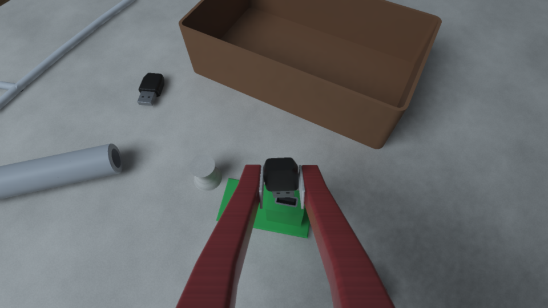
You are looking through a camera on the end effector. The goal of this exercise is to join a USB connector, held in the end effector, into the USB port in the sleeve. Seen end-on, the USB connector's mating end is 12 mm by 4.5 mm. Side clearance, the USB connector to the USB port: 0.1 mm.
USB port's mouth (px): [286, 200]
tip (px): [283, 194]
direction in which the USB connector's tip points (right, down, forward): [0.09, 0.57, 0.81]
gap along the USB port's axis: 1.67 cm
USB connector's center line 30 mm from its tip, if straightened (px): [285, 171]
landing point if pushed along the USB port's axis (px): [283, 204]
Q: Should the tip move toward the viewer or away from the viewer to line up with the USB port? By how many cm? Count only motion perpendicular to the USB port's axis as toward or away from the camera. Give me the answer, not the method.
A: away, 0.25 cm
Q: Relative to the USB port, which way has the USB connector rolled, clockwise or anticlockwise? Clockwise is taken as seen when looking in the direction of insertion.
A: anticlockwise
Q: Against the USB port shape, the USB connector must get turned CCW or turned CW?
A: CW
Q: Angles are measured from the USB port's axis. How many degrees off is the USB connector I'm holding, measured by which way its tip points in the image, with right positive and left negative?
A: 5°
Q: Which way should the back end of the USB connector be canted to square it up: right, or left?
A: It should be canted right.
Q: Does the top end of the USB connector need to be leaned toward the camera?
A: Yes
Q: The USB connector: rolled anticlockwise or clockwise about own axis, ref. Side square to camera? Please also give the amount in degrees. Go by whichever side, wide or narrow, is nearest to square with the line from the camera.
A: clockwise, 7°
